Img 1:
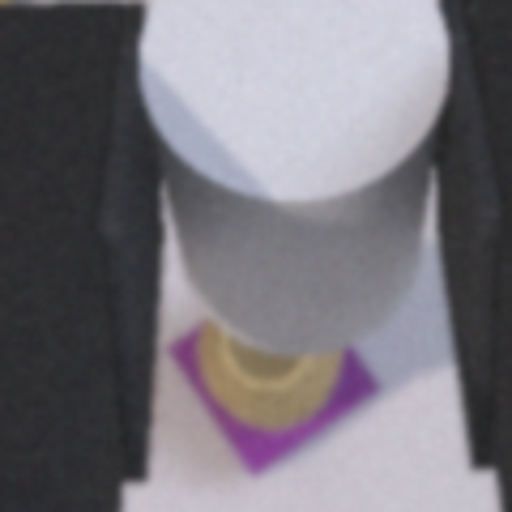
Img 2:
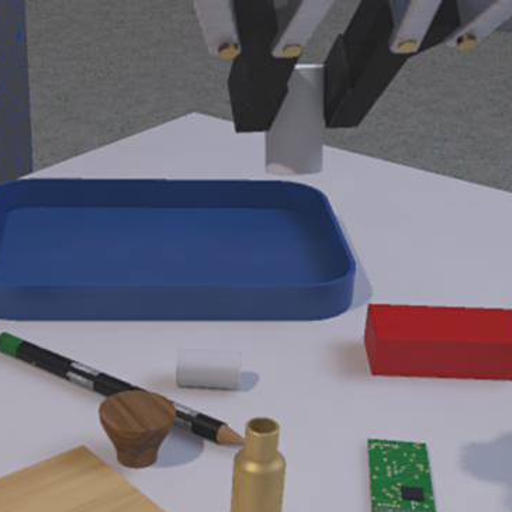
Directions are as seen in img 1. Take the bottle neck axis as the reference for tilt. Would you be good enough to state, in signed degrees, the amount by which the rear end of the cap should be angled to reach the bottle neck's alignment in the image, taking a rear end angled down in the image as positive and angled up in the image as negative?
+13°
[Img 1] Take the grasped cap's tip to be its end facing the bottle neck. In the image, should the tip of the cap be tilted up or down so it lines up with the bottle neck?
up
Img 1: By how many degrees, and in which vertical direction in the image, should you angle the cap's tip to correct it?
13° up
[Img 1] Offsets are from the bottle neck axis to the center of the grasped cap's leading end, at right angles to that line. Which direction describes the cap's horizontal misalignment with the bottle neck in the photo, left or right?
Right
